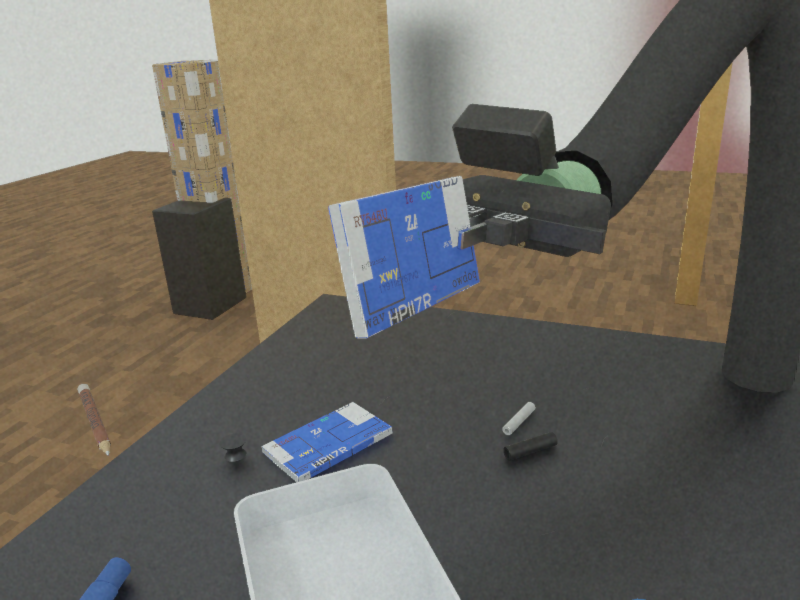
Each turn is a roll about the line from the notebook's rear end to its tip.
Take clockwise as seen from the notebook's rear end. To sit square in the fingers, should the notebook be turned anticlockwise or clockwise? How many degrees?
Anticlockwise, 17 degrees
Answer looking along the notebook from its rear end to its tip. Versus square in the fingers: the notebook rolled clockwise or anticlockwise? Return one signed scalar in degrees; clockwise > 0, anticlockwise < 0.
17
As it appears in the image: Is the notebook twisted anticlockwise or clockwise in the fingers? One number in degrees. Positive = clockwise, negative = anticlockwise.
-17
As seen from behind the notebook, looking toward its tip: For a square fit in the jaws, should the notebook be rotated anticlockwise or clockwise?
Anticlockwise
